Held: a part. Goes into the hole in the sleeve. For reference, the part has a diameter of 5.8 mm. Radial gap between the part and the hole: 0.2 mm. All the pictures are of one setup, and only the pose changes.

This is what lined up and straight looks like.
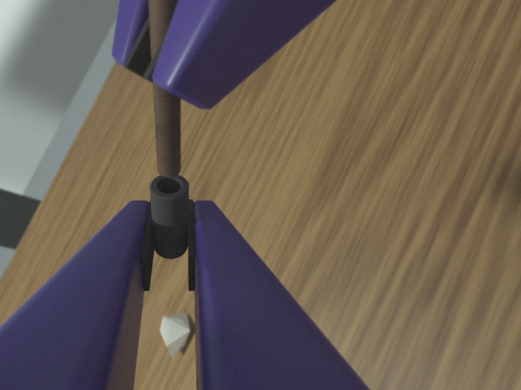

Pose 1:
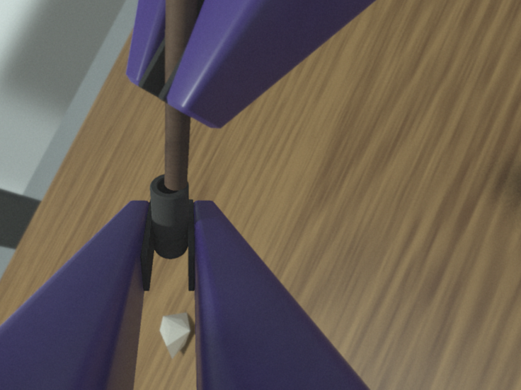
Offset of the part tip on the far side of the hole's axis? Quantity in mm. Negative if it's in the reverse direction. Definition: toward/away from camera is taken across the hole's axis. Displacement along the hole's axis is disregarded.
0
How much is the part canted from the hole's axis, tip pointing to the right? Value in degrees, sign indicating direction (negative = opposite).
-2

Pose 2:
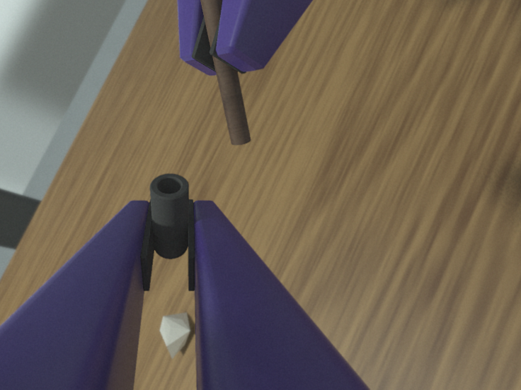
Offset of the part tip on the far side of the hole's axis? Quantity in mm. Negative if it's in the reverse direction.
17
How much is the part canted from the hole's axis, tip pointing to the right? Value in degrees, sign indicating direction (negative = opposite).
16

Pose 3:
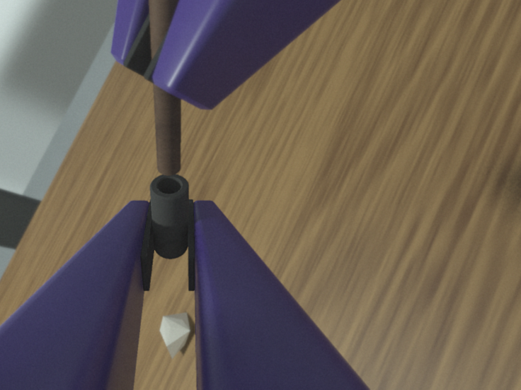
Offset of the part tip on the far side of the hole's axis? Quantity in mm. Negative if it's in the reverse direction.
0
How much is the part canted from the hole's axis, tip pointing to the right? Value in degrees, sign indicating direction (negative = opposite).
0

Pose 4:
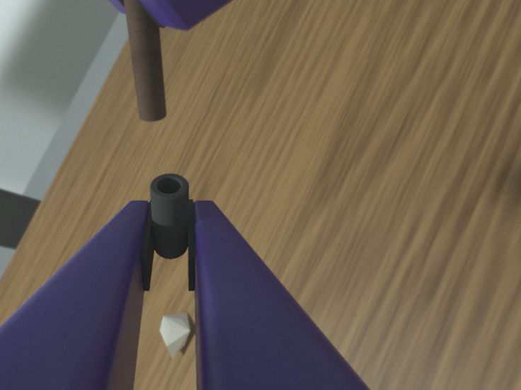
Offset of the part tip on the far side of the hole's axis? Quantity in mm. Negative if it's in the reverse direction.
-2
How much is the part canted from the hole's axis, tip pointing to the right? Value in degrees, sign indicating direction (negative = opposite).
3

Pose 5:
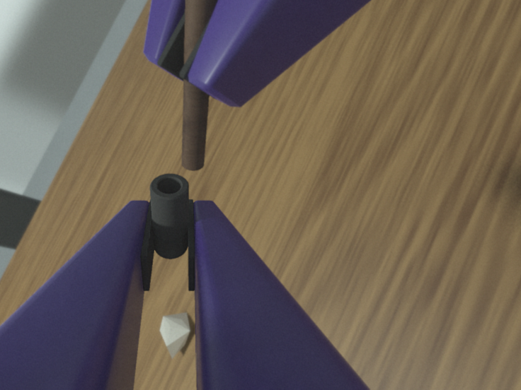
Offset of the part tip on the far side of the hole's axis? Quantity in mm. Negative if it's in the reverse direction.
3
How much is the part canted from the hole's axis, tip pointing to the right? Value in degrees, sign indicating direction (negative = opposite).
-1

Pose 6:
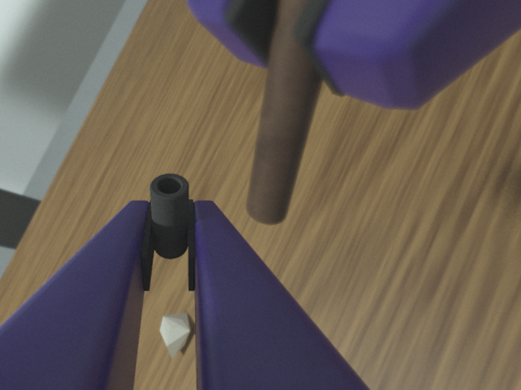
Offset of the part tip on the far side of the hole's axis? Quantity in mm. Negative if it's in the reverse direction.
-26
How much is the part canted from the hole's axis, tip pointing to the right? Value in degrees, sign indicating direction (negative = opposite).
0
